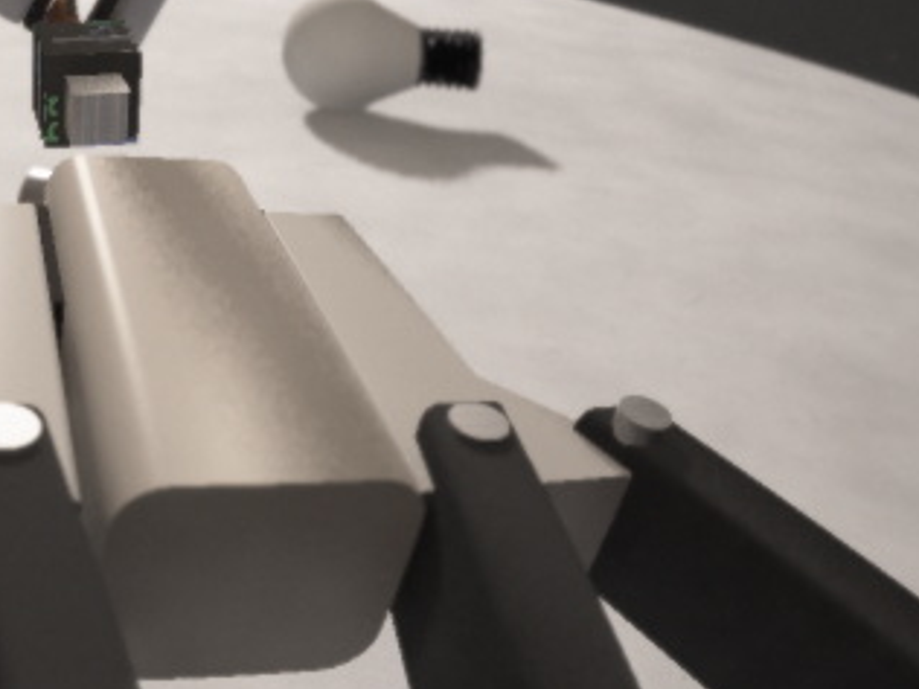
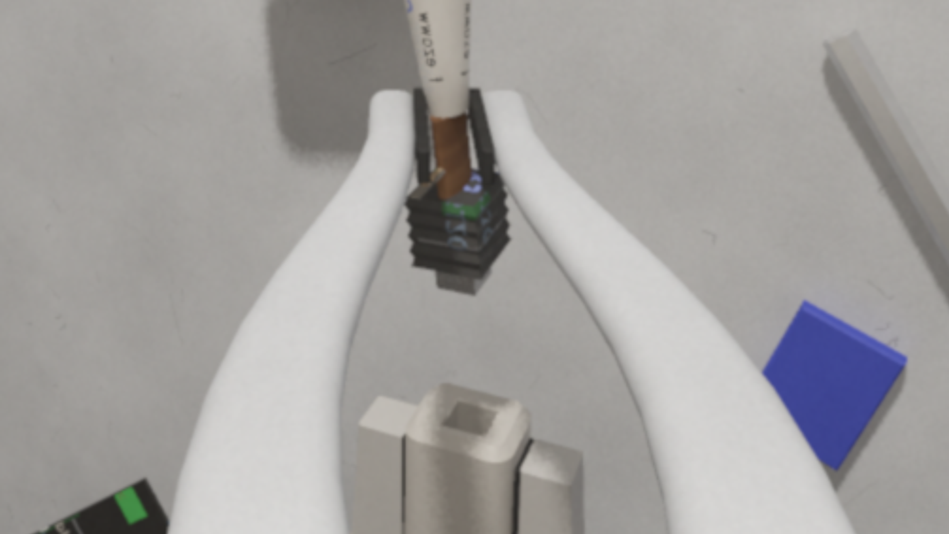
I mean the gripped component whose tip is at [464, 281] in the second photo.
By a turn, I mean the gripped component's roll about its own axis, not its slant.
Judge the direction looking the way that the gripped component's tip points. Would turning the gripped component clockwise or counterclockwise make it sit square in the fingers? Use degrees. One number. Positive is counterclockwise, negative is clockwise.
+28
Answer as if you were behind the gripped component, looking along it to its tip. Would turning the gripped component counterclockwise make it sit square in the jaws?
Yes
